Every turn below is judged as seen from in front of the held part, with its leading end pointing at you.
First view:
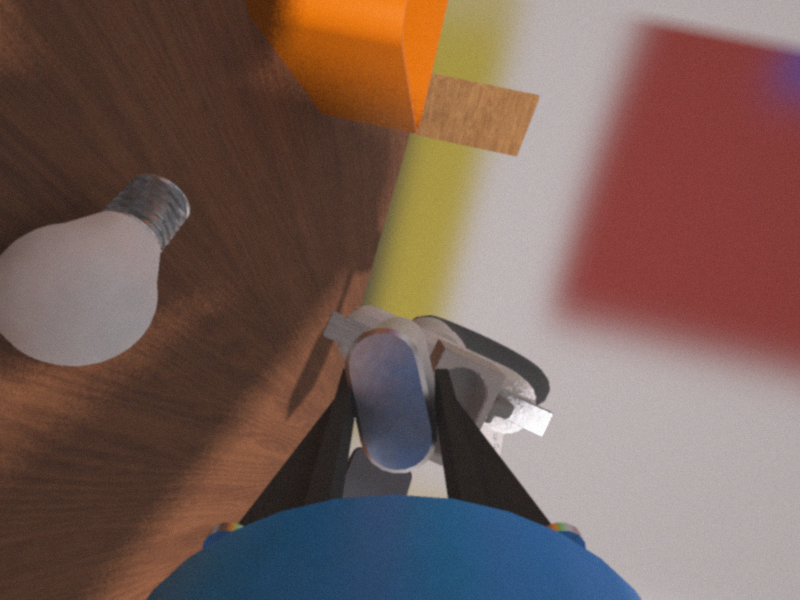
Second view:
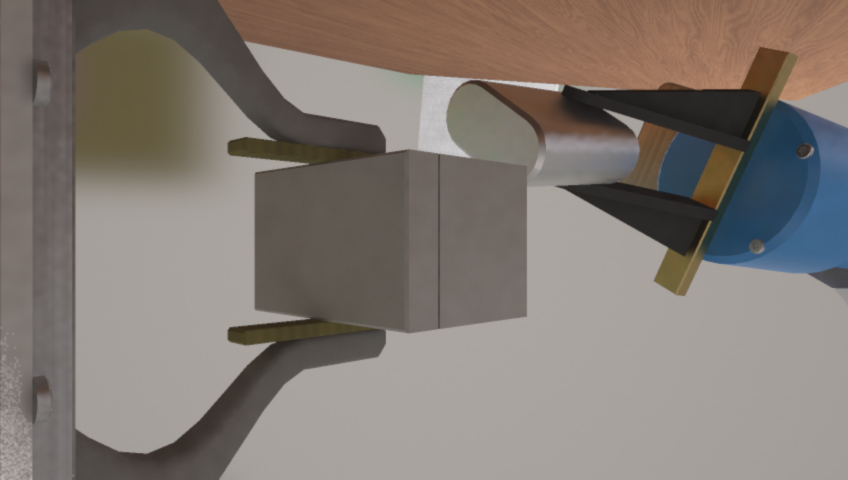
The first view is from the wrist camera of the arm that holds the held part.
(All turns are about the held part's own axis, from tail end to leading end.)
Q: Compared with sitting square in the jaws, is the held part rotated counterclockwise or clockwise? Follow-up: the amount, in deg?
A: 13° clockwise

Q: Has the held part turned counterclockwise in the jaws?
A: No
